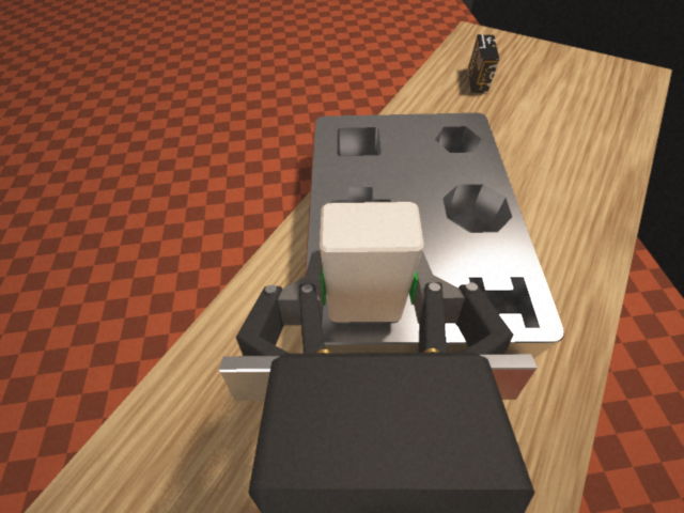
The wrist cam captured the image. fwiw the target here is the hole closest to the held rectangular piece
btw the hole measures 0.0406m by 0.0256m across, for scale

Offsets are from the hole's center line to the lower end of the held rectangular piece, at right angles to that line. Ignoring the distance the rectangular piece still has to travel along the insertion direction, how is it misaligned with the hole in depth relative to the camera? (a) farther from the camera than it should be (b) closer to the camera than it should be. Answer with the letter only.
b

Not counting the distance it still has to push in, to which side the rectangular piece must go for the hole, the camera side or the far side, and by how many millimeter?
To the far side, 3.8 mm.

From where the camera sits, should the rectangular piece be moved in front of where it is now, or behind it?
behind
